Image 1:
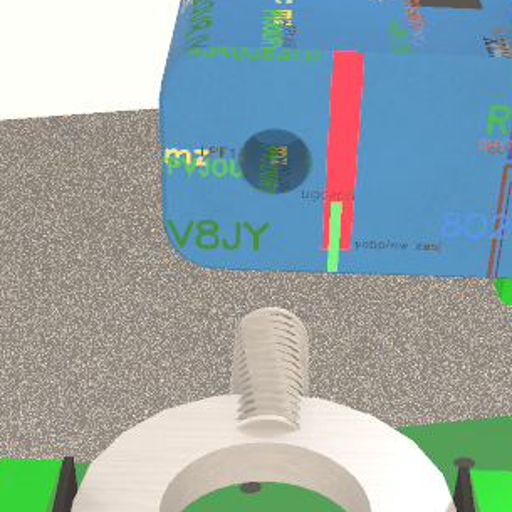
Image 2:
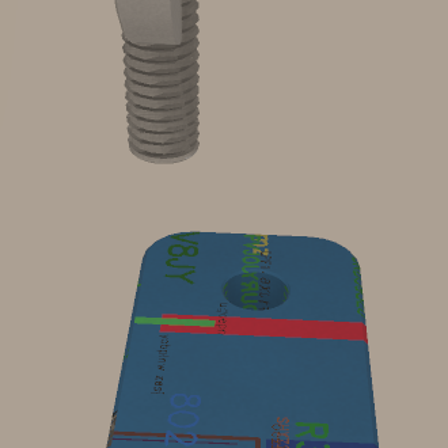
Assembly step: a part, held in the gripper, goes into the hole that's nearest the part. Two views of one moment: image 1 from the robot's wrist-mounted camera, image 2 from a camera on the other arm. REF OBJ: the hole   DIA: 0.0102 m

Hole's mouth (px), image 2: [255, 289]
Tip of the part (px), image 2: [163, 147]
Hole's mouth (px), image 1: [275, 163]
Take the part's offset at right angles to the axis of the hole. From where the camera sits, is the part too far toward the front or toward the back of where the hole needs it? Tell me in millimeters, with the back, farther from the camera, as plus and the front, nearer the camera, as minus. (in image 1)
+14 mm
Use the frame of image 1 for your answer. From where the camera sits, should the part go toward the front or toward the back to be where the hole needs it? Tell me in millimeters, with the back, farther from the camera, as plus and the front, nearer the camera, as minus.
-14 mm
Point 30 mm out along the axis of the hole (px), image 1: [271, 275]
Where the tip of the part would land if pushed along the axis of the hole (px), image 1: [273, 246]
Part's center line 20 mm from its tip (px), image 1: [268, 431]
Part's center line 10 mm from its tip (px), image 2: [161, 78]
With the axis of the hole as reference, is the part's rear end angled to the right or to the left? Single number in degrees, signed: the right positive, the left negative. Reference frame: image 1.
0.0
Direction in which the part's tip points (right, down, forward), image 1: [-0.01, -0.58, 0.81]
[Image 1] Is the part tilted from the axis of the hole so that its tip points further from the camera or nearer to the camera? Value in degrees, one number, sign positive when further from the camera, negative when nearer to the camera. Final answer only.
0.0
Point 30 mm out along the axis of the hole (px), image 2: [264, 107]
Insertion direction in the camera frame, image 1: [-0.01, -0.58, 0.81]
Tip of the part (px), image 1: [271, 335]
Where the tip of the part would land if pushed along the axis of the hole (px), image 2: [168, 286]
